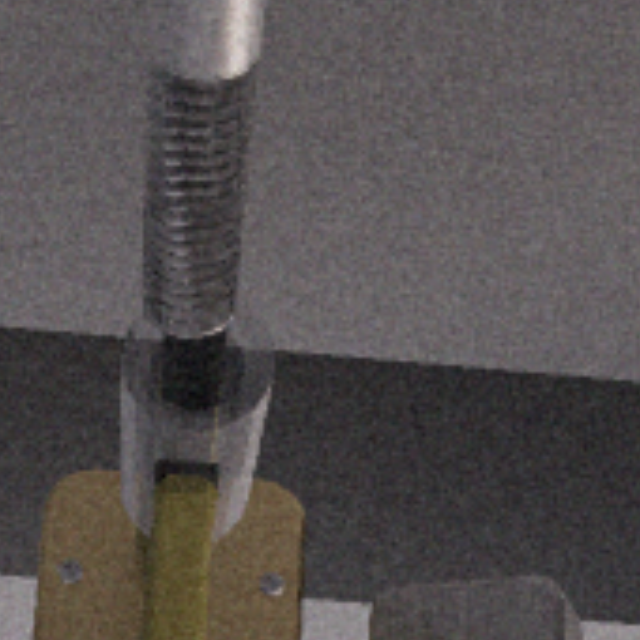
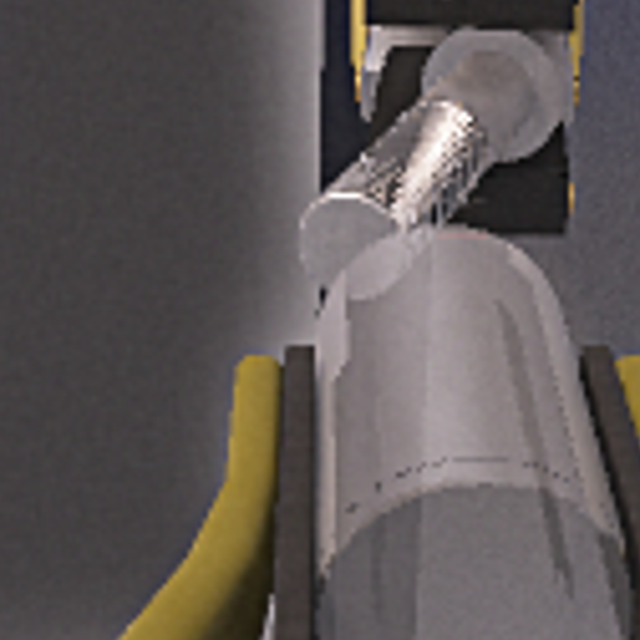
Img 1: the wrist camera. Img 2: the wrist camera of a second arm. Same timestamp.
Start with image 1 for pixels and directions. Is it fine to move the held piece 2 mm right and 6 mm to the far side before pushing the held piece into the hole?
Not yet. Tilt the held piece's rear end 18.6° to the near side, pivoting on its tip. Then make that move, and push it straight in.
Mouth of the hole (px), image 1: (197, 359)
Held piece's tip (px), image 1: (188, 306)
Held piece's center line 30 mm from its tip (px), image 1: (205, 37)
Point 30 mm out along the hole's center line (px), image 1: (212, 215)
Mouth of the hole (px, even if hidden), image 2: (440, 341)
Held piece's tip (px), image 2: (349, 247)
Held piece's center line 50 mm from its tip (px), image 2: (492, 92)
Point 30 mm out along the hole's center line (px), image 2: (421, 200)
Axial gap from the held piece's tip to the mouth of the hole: 23 mm
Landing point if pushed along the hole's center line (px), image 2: (353, 363)
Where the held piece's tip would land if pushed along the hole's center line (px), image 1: (179, 407)
